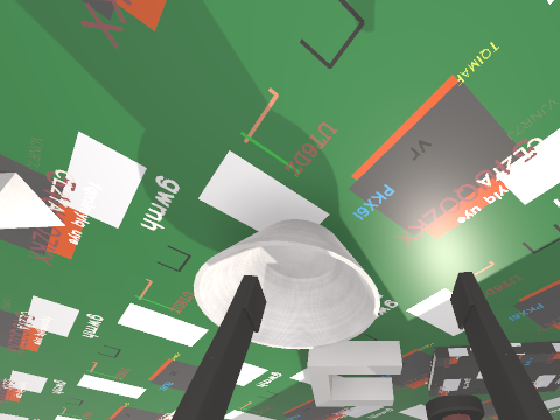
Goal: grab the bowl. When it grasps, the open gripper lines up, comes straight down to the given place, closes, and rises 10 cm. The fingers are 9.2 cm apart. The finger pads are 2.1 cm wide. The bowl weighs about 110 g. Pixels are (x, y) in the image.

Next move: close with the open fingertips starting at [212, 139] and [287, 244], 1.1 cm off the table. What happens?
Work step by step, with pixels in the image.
Way in: clear.
The fingers overlap it by 4.2 cm from their tips.
Width at the pads: 2.5 cm
Once gripped, the pads press on it about 20° from head-on.
Weight: about 110 g
Center of mass: [295, 272], 5.0 cm horizontally from the middle of where it's gripped
That's more twist than the pads can resist.
Answer: It swings in the fingers, since they grip too far from its center of mass.
